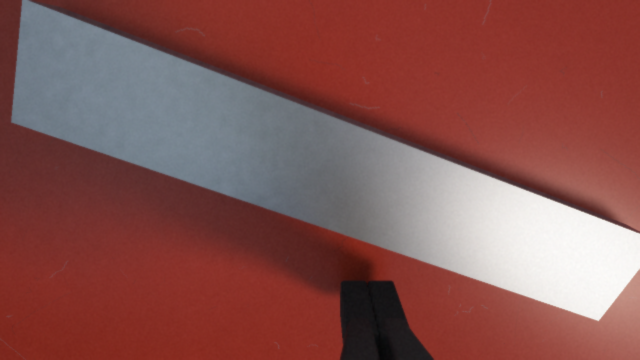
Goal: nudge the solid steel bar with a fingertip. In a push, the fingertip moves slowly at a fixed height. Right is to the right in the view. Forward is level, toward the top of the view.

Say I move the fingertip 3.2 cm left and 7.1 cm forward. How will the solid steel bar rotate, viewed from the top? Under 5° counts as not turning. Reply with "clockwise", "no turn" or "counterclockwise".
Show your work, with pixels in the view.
The push goes from (366, 297) to (264, 88).
In the view, it goes mostly up.
The center of mass is at (356, 179).
The push's line passes left of the center of mass.
Pushing up, left of the center of mass, turns it clockwise.
Answer: clockwise
